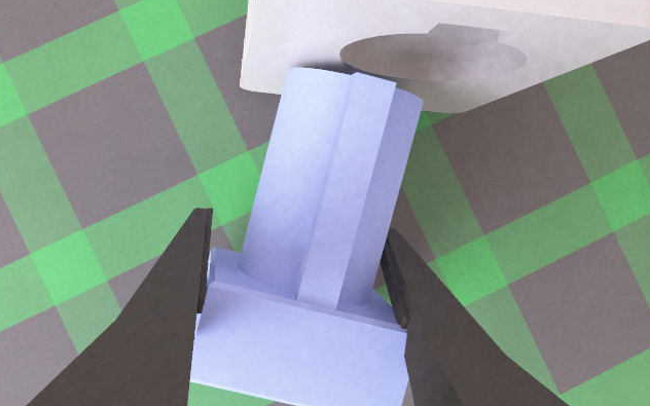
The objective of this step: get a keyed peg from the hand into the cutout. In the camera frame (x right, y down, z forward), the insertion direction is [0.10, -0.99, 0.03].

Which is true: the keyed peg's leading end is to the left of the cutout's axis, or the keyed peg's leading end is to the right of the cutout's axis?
left

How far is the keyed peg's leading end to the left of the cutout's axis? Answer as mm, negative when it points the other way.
14.5

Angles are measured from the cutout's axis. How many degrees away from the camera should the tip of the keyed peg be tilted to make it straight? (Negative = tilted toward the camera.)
4°

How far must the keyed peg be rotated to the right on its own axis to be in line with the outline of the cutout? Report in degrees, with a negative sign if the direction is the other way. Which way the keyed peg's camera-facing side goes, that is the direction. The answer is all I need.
0

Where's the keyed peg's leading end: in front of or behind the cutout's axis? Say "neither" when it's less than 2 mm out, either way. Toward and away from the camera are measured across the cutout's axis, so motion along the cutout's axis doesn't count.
behind

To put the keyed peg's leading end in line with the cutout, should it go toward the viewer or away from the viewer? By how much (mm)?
15.3 mm toward
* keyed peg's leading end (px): (354, 86)
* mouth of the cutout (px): (429, 59)
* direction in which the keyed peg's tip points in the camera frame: [0.25, -0.97, -0.07]
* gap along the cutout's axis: 2.8 mm
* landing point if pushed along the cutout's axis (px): (355, 74)
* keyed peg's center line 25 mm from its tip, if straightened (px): (343, 199)
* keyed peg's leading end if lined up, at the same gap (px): (428, 74)
